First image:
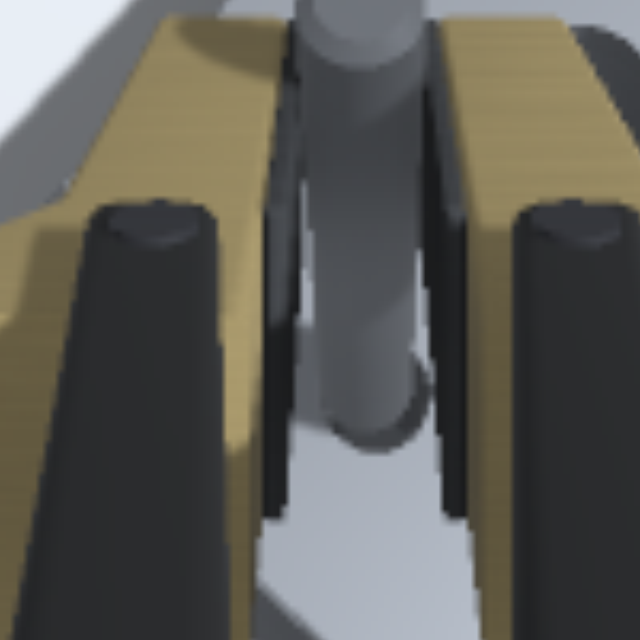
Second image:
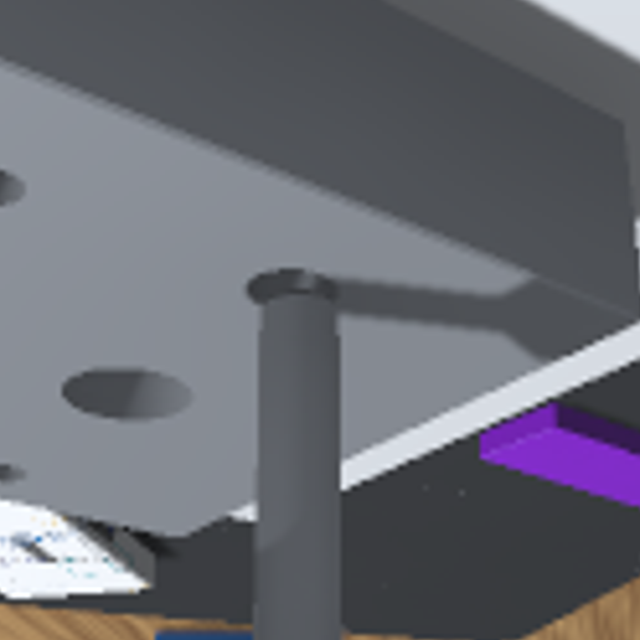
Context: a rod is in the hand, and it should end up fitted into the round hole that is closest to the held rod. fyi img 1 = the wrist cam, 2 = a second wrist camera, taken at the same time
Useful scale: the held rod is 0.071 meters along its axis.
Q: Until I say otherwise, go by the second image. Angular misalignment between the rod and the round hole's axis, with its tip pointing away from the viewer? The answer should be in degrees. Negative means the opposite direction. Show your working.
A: If it were straight, the rod would be seen about 63° from end-on
It's seen about 65° from end-on
Its back end leans 65 - 63 = 2° away from the viewer, so its tip points toward the viewer
Answer: -2

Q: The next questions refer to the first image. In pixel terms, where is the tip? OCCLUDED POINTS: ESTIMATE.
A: (365, 386)

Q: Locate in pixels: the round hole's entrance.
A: (375, 392)

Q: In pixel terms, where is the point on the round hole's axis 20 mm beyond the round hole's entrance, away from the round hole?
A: (376, 318)

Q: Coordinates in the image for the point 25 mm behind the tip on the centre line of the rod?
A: (364, 279)

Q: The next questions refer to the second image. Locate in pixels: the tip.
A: (299, 301)

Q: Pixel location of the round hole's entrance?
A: (291, 291)

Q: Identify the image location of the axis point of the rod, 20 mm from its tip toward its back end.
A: (298, 471)

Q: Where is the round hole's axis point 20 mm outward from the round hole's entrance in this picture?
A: (289, 457)

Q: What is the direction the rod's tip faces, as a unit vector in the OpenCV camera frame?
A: [-0.01, -0.90, 0.44]

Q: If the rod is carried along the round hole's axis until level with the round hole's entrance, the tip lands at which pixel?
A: (299, 292)

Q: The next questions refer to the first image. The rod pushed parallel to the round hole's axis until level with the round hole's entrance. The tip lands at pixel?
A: (365, 390)

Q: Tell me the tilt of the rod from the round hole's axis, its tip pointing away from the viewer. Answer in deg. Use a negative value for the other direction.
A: -2

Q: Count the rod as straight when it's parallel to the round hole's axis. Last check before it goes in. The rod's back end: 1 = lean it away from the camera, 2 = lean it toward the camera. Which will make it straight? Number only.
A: 2
